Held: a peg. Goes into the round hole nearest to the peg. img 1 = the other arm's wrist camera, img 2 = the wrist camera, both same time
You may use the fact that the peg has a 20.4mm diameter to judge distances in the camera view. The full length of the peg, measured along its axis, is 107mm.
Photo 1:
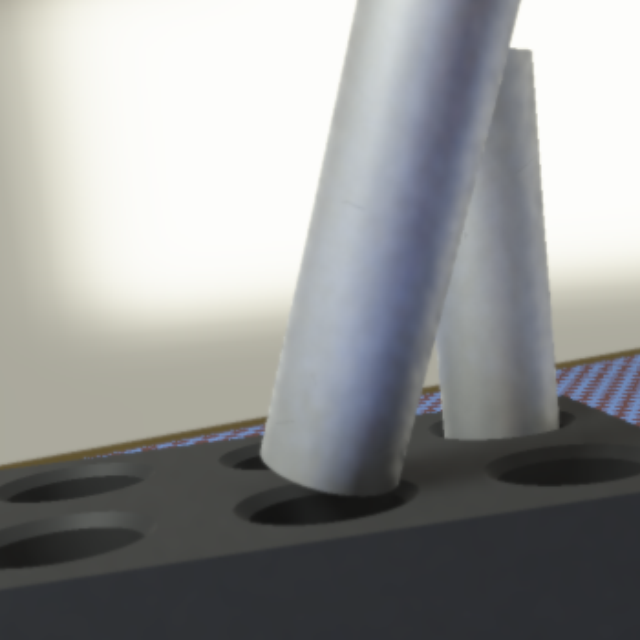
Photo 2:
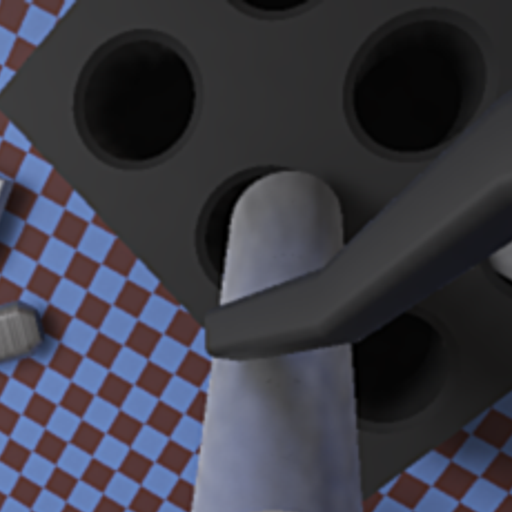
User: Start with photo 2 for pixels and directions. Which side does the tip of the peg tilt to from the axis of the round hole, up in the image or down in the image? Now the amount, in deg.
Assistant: Up, 20°

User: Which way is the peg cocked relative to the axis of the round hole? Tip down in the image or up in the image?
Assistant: Up

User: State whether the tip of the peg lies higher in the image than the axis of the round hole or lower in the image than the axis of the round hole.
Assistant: Higher

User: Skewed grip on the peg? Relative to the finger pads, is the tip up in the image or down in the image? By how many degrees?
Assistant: Up, 38°

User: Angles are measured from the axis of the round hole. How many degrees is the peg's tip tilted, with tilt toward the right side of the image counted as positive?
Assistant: -4°

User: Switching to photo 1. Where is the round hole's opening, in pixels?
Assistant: [326, 499]

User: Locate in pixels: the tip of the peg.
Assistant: [330, 465]

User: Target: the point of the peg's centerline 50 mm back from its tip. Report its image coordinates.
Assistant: [411, 117]

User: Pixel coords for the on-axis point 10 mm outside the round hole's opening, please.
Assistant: [318, 429]

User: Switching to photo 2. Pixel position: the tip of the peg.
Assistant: [285, 223]

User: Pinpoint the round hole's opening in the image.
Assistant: [261, 235]

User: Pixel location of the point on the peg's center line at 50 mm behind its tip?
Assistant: [281, 346]

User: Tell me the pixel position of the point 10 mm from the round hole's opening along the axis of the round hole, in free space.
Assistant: [257, 236]

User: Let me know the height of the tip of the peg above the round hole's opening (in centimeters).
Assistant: 0.37 cm

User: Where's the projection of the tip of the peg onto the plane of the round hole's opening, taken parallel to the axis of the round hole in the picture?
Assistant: [286, 223]

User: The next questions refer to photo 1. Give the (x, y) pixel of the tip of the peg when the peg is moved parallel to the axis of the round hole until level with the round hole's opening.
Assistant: [333, 490]
